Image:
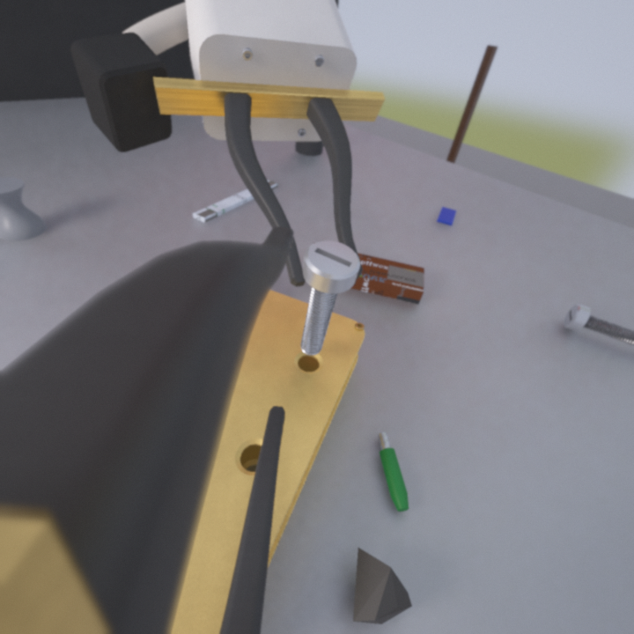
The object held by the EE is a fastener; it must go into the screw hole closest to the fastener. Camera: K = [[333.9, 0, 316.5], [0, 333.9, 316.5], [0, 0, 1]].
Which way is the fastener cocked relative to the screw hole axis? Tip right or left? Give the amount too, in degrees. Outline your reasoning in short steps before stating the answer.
Tip at (311, 346)
50 mm back along its center line: (326, 283)
If it were straight, that would be at (321, 273)
The difference has a component of 6.3 px right
At about 2.26 px/mm, that's 6.3 / 2.26 = 2.8 mm
Its tail end leans asin(2.8 / 50) = 3° that way, so its tip points left
Answer: Left, 3 deg

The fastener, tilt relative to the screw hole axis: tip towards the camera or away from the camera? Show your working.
Tip at (311, 346)
50 mm back along its center line: (326, 283)
If it were straight, that would be at (321, 273)
The difference has a component of 9.0 px towards the camera
At about 1.34 px/mm, that's 9.0 / 1.34 = 6.7 mm
Its tail end leans asin(6.7 / 50) = 8° that way, so its tip points away from the camera
Answer: Away

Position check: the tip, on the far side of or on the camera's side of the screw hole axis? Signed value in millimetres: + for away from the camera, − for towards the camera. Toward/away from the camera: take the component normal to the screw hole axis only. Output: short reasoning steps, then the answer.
Tip at (311, 346), screw hole at (308, 361)
Gap along the axis ≈ 9.0 mm
Pushed straight in, it lands at (309, 357)
Its miss has a component of 4.6 px away from the camera
Scale that way ≈ 1.37 px/mm
Offset = 4.6 / 1.37 = 3.4 mm
Answer: 3.4
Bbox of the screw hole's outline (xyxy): [297, 353, 319, 370]
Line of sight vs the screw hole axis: 39 deg
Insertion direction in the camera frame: [-0.11, 0.73, 0.68]
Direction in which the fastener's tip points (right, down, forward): [-0.15, 0.62, 0.77]
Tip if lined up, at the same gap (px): (310, 351)
